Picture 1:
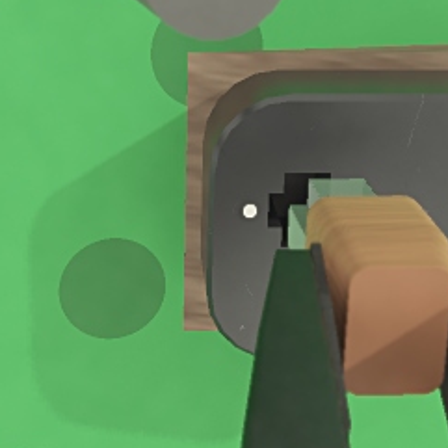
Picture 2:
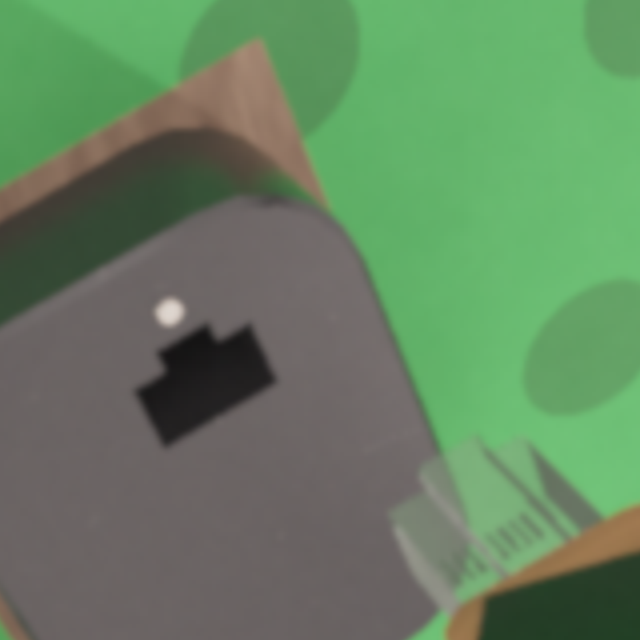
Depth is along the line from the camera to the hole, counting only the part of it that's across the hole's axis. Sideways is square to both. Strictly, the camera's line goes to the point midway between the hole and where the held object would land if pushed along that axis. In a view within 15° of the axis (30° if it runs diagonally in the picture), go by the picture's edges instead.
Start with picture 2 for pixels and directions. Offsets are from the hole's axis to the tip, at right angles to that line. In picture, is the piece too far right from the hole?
Yes
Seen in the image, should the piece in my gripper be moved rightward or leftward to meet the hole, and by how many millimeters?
Leftward, 9.8 mm
